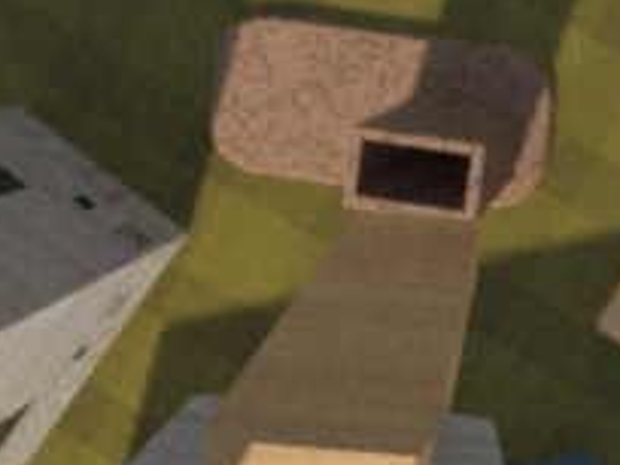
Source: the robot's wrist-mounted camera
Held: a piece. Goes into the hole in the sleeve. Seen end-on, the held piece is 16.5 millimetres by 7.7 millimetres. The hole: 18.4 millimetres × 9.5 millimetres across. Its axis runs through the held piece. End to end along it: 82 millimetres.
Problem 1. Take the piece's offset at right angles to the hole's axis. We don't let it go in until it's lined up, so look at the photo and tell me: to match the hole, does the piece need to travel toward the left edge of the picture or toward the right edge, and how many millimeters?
Toward the left edge, 8.2 mm

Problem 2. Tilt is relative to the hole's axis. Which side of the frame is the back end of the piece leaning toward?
Right

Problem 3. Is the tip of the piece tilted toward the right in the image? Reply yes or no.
no

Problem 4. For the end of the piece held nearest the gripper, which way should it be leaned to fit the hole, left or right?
left

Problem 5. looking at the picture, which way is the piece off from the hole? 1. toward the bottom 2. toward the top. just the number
1
